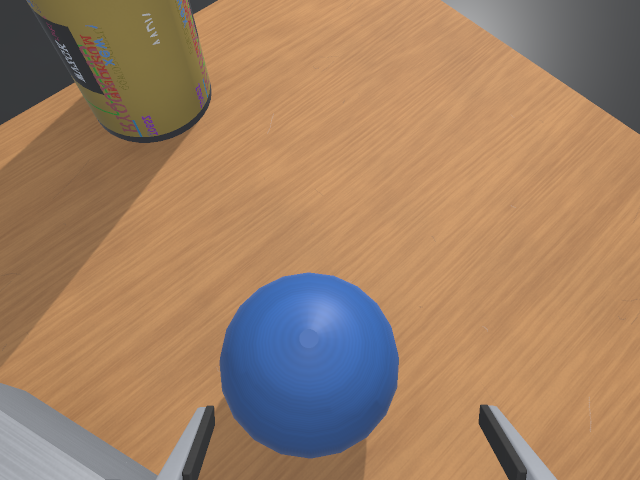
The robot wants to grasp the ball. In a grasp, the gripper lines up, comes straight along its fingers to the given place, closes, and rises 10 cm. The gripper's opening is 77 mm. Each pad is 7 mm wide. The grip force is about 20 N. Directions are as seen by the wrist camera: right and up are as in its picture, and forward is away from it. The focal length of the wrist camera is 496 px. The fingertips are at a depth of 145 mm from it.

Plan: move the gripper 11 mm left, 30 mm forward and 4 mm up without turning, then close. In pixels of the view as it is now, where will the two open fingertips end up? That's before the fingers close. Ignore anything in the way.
[202, 371] and [420, 370]

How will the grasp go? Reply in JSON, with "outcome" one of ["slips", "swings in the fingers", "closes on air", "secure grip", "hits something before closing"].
{"outcome": "secure grip"}

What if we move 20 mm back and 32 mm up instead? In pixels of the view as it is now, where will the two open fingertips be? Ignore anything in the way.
[197, 316] and [504, 315]

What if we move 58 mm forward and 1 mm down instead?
[245, 367] and [433, 366]

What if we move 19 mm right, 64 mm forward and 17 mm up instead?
[292, 319] and [474, 319]
